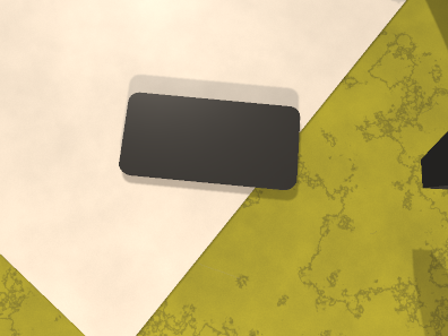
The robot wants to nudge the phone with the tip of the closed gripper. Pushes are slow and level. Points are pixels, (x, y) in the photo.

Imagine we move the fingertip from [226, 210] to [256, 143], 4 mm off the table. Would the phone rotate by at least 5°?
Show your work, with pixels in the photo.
In the photo, it goes mostly up.
The center of mass is at [210, 140].
The push's line passes right of the center of mass.
Pushing up, right of the center of mass, turns it counterclockwise.
Answer: Yes.
